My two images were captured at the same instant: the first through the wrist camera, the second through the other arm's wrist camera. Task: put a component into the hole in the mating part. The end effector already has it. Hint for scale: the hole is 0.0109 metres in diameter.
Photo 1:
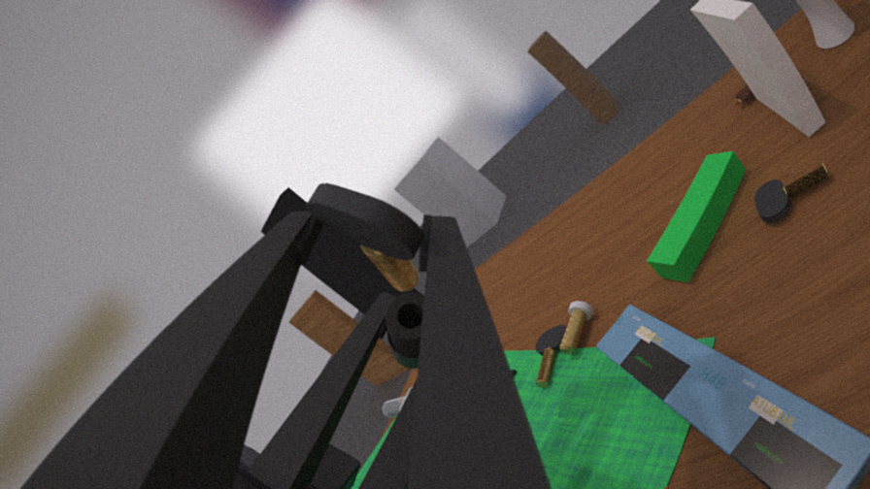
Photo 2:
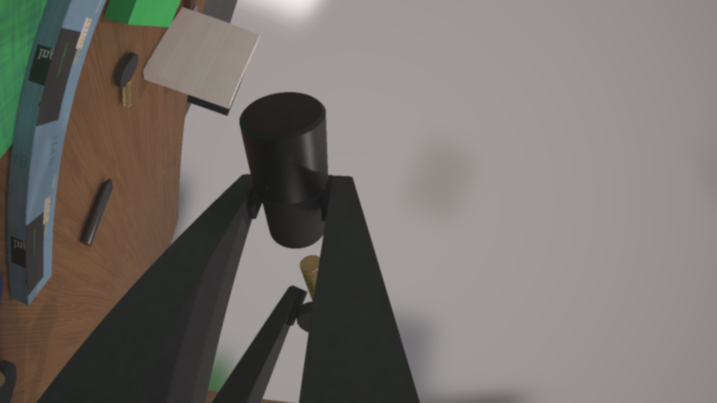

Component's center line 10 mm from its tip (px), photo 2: (315, 278)
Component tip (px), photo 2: (310, 262)
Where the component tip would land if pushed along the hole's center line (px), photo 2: (304, 219)
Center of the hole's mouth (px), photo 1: (410, 315)

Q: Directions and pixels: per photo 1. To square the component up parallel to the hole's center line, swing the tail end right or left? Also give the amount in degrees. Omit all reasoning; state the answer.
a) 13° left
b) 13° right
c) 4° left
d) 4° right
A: b

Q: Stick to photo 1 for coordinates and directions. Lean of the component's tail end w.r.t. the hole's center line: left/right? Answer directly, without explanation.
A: Left

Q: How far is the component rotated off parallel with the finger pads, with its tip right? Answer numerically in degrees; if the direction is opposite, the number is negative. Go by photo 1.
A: 12

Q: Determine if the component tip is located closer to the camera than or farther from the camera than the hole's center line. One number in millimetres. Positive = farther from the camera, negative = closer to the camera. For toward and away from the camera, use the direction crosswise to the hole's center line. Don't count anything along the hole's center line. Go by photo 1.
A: 3.8

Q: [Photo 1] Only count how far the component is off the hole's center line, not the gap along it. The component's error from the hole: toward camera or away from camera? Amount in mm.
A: Away from camera, 3.8 mm.

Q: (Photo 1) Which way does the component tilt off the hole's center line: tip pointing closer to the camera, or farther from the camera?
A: Farther
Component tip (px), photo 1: (405, 278)
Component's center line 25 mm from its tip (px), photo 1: (382, 248)
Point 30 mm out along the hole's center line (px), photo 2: (305, 272)
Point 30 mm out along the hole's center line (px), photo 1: (406, 284)
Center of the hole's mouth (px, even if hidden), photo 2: (297, 226)
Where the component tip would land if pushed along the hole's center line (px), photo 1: (409, 306)
